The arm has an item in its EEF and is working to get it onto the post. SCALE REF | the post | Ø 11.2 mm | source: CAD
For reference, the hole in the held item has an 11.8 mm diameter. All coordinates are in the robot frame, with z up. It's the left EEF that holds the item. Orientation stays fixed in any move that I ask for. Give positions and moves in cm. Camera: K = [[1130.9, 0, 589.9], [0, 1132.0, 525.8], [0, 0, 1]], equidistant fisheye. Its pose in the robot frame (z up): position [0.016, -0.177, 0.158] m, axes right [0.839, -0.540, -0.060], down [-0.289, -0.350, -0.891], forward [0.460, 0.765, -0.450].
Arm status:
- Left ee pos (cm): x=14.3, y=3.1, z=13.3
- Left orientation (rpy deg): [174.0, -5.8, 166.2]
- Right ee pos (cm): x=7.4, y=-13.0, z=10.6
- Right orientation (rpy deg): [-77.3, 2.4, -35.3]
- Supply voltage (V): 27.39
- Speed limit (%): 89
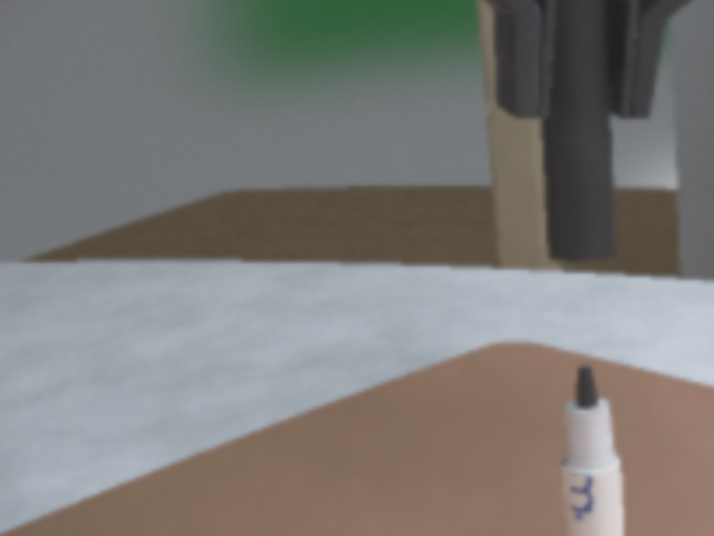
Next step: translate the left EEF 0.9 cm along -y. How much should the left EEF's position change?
x=0.0, y=-0.9, z=0.0
